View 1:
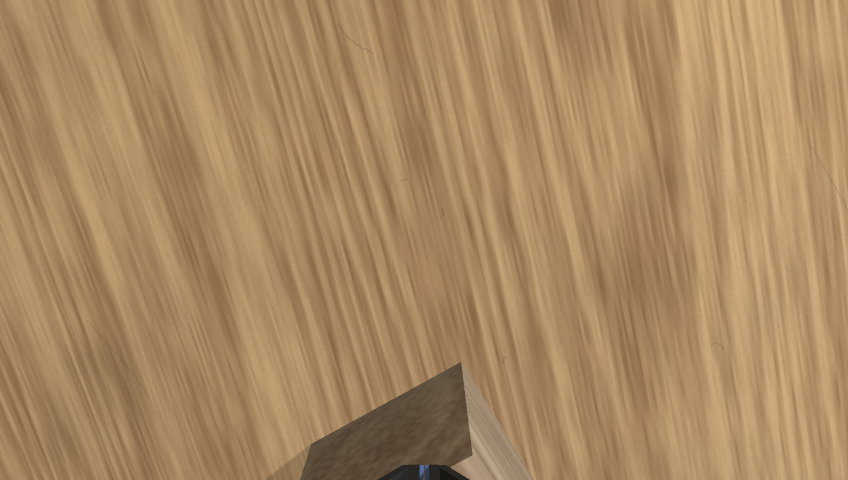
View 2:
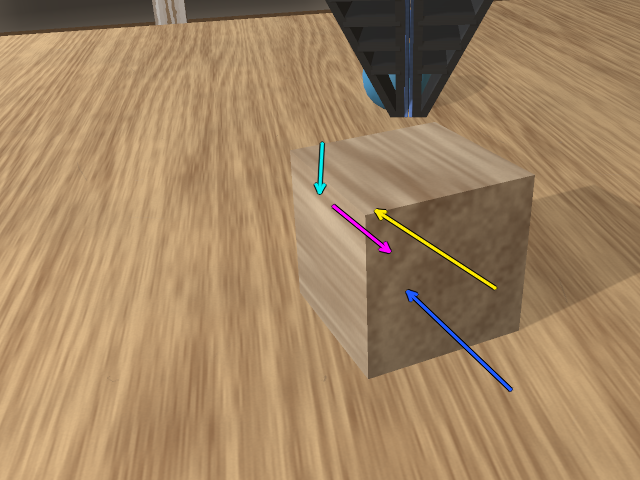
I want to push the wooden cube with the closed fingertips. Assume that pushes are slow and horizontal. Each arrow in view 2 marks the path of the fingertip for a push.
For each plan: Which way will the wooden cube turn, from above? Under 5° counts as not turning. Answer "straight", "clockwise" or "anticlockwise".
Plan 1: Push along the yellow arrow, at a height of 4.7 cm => clockwise
